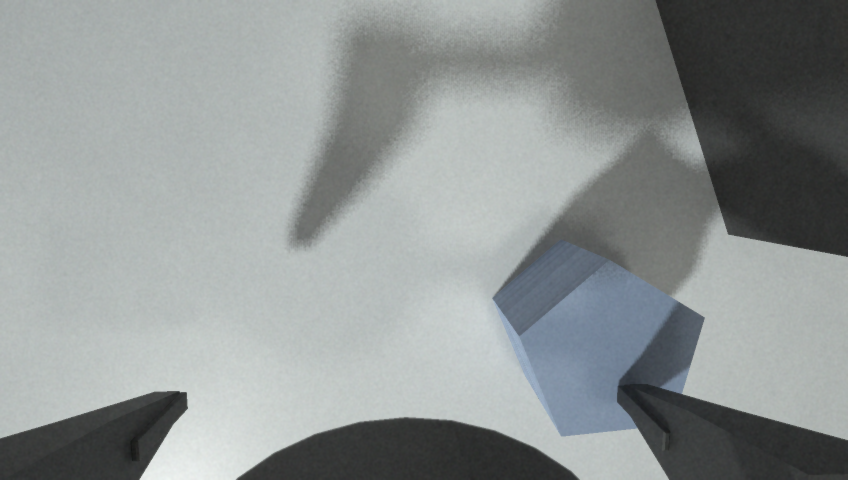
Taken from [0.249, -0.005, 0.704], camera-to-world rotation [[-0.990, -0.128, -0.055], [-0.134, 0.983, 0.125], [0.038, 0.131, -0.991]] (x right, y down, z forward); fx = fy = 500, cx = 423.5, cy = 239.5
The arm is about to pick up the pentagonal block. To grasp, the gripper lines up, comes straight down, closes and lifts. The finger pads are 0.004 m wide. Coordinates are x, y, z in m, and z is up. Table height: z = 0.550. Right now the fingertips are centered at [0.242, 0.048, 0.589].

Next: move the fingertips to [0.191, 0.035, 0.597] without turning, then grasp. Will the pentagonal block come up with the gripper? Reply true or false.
false

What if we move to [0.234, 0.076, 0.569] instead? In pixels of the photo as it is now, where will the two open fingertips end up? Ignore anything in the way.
[239, 464] and [598, 456]

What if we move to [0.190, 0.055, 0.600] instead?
[399, 477] and [846, 467]
